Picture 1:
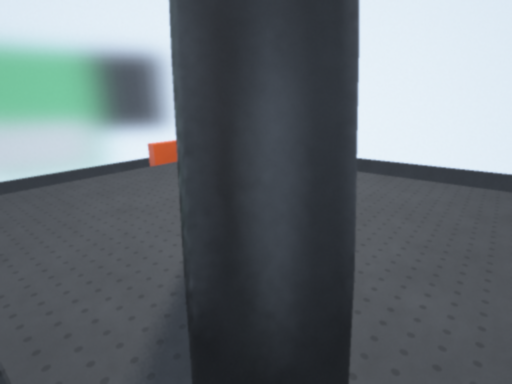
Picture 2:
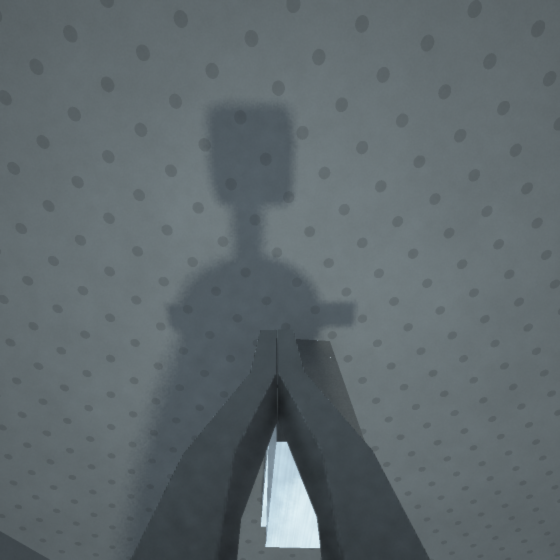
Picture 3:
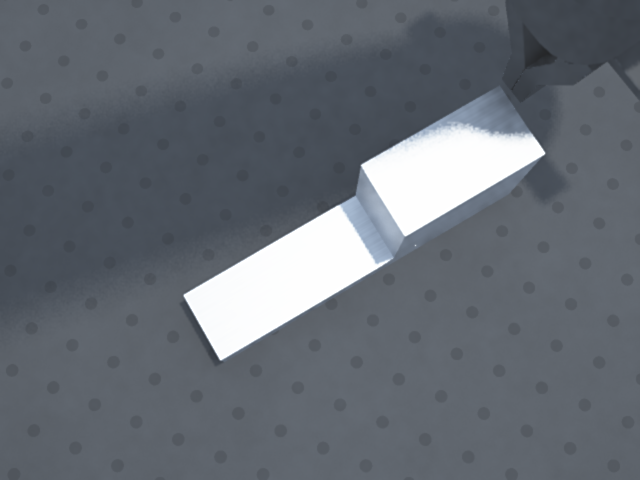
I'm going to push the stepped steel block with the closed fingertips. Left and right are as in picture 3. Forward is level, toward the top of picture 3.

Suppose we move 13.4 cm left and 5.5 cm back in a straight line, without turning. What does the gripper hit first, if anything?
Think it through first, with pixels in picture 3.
Path of the gripper's tip: (529, 77) to (239, 193)
Height above the table: 4.8 cm to 4.8 cm
After 1.3 cm, a finger hits the stepped steel block at (499, 86).
Answer: The stepped steel block
